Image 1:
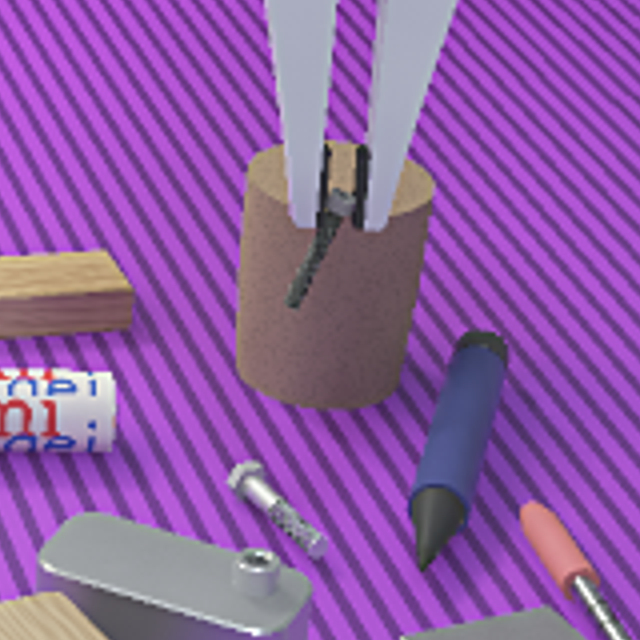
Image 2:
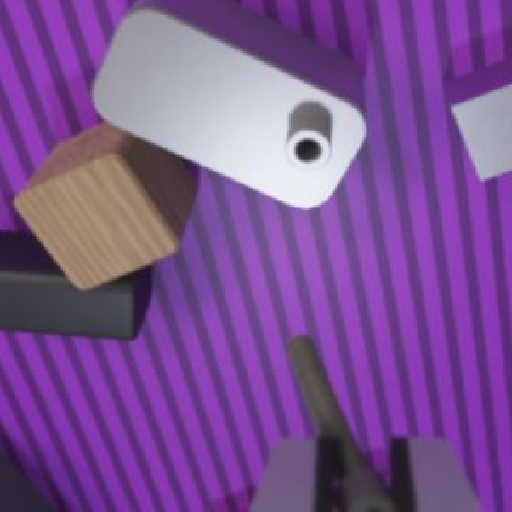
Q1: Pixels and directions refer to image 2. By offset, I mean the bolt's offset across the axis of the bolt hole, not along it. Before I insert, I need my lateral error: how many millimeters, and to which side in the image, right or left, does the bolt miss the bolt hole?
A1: 0.8 mm, right

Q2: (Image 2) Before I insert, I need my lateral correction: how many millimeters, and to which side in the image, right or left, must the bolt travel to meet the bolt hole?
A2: 0.8 mm, left

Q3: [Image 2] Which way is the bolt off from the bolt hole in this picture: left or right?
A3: right

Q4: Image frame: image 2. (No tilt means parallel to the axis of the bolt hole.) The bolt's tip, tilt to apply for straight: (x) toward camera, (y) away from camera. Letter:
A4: x

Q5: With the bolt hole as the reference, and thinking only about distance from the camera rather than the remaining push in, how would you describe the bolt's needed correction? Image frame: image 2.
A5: Further from the camera

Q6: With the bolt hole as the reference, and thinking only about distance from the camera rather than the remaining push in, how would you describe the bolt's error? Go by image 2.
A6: Closer to the camera than the target

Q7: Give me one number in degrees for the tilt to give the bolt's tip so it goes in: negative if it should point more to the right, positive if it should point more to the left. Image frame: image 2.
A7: -18°
